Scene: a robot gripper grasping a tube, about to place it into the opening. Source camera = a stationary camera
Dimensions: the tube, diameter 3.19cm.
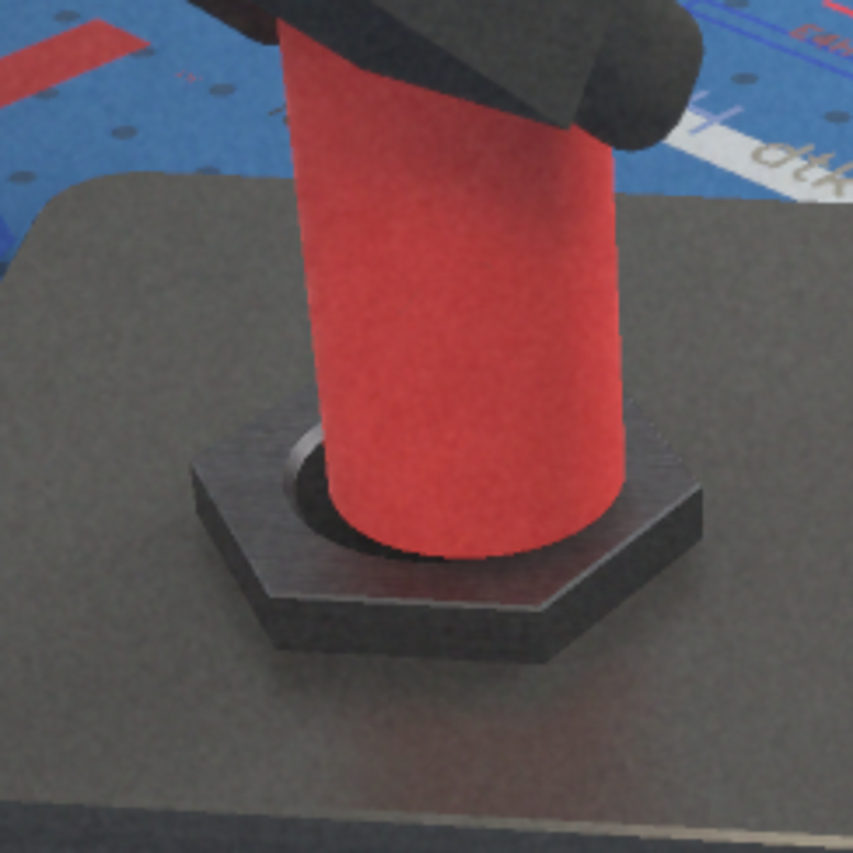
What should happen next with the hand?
Shift the tube 3.5 mm to the left and 2.9 mm away from the viewer. Then push it straight in.
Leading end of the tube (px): (476, 473)
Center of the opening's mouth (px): (444, 470)
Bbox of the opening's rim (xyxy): [294, 390, 593, 555]
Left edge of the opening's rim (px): (294, 479)
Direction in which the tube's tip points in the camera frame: [0.00, 0.78, 0.63]
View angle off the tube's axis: 56.9°
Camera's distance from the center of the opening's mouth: 34.3 cm
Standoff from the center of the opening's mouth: 1.3 mm
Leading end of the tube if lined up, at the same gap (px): (443, 460)
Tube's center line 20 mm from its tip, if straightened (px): (465, 311)
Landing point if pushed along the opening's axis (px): (477, 483)
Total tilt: 0.3°
